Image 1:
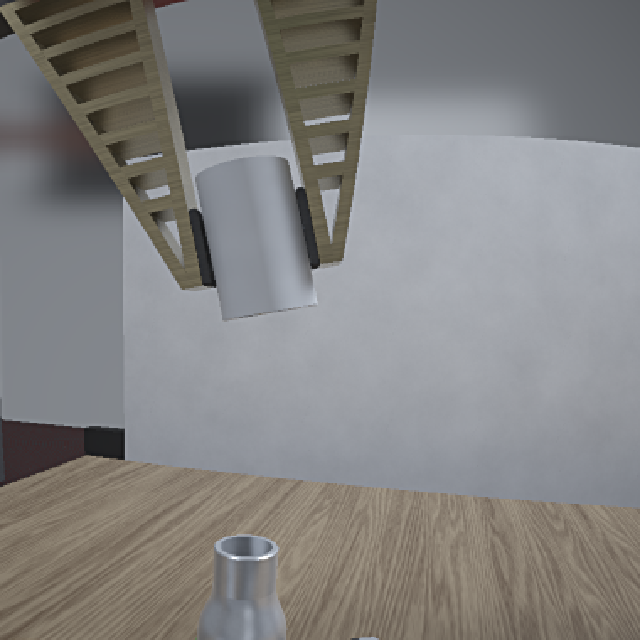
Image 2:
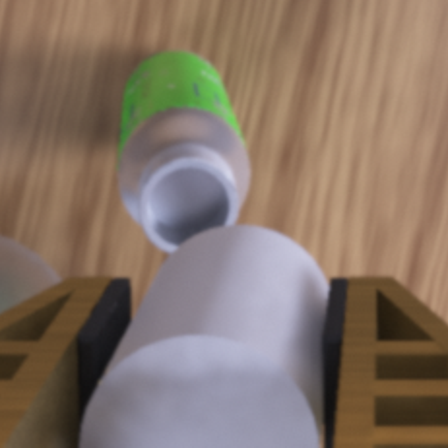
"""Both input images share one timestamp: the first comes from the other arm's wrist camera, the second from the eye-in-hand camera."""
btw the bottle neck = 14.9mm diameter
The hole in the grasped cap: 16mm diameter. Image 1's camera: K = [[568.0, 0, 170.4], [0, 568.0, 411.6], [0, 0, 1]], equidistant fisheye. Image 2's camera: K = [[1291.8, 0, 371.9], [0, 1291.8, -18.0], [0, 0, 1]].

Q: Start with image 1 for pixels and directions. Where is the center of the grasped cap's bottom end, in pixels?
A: (270, 313)
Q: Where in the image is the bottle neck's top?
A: (246, 546)
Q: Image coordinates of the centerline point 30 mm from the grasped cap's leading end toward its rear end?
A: (243, 177)
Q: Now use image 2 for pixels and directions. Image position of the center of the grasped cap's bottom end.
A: (240, 314)
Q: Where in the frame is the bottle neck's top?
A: (188, 207)
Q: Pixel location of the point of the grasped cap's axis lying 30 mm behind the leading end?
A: (201, 442)
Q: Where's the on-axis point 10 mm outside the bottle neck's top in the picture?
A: (191, 225)
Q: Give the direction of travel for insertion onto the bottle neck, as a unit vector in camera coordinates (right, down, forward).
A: [-0.17, -0.08, 0.98]
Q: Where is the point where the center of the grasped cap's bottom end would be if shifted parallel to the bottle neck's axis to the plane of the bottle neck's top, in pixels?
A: (215, 198)
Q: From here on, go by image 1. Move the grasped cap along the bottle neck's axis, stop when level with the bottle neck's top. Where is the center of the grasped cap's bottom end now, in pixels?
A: (263, 545)
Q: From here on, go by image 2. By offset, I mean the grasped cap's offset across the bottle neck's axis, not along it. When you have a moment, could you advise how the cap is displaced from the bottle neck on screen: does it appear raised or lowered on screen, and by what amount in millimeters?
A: Raised, 1.2 mm
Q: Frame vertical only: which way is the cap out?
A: Toward the top
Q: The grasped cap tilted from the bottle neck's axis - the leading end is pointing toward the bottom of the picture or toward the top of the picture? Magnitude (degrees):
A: up, 2 degrees
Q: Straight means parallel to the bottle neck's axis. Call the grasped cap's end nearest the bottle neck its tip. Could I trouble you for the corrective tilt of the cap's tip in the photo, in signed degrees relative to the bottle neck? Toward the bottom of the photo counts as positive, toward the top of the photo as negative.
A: +2°
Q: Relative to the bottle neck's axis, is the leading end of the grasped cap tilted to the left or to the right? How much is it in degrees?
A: right, 11 degrees
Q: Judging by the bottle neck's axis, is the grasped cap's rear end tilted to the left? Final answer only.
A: yes
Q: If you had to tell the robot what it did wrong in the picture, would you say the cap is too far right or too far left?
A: I'd say it's too far right.
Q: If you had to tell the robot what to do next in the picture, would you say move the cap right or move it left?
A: I'd say move it left.
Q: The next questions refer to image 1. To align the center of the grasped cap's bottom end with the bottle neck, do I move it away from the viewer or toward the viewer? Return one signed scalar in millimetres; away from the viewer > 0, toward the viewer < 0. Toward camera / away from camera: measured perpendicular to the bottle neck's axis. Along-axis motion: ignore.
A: -0.8
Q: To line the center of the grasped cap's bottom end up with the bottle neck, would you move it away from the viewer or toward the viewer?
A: toward
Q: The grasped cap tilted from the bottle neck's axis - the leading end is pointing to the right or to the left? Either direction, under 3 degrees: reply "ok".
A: right
